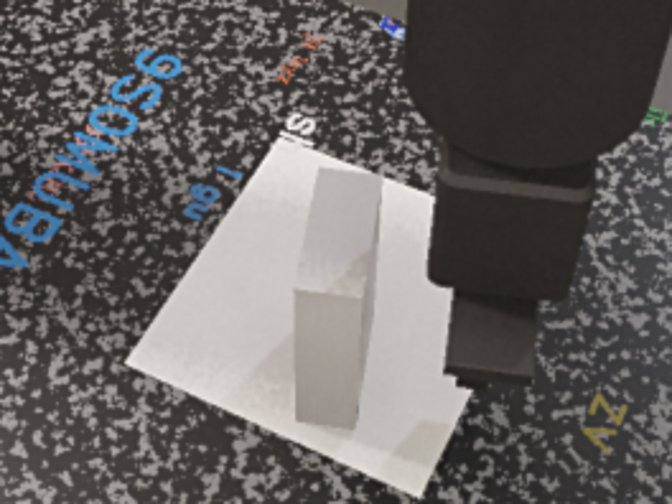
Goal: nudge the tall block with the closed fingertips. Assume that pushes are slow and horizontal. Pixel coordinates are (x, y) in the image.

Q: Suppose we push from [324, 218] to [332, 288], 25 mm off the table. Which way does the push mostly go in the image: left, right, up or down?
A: down

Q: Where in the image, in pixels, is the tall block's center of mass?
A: [337, 302]

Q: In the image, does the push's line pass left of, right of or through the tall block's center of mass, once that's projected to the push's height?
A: Through it

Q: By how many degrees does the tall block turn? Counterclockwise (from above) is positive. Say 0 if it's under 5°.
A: 0
